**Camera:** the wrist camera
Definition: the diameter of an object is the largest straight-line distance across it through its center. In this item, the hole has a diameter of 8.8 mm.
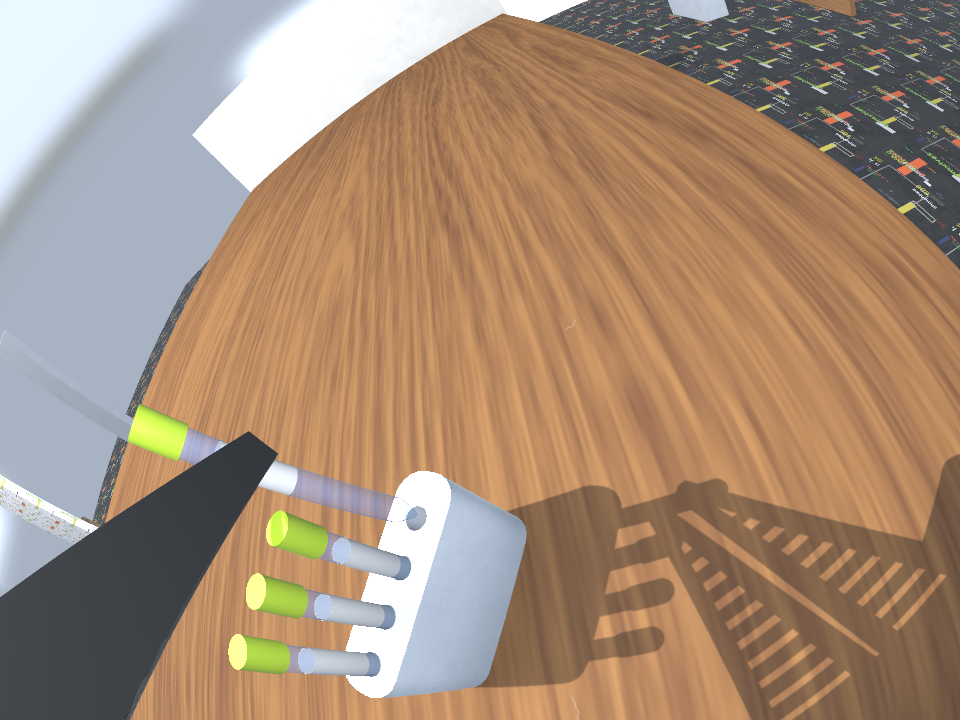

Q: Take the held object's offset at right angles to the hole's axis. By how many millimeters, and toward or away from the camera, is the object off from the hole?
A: 3.2 mm toward the camera.
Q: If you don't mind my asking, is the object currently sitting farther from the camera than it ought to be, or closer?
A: closer
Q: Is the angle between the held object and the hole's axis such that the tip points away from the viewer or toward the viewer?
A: toward
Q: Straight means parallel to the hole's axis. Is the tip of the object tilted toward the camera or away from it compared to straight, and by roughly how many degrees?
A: Toward the camera, 10°
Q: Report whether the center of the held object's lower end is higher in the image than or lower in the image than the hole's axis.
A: higher
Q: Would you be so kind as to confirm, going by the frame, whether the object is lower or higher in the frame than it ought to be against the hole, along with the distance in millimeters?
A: Higher, 1.1 mm
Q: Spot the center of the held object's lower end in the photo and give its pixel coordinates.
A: [415, 514]
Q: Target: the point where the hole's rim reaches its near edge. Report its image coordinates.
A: [424, 521]
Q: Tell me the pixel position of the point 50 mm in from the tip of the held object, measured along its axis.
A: [270, 474]
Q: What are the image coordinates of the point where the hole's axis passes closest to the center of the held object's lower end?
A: [407, 514]
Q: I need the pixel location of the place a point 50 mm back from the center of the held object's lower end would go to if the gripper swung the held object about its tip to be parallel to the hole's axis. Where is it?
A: [293, 456]
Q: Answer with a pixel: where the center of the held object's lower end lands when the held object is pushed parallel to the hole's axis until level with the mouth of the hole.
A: [423, 517]
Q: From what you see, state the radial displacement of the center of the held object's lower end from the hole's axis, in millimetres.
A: 3.4 mm
